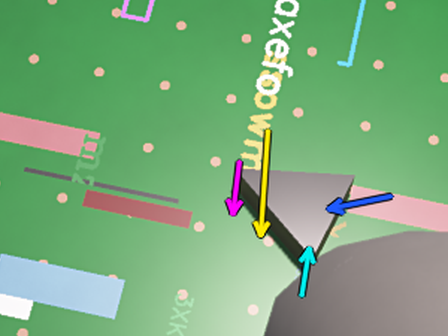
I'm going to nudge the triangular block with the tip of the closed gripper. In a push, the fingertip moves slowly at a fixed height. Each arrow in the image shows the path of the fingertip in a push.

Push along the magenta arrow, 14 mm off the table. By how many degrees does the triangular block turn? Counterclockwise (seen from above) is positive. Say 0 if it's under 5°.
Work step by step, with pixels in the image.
The push goes from [239, 162] to [233, 213].
In the image, it goes mostly down.
The center of mass is at [299, 210].
The push's line passes left of the center of mass.
Pushing down, left of the center of mass, turns it counterclockwise.
Answer: 38
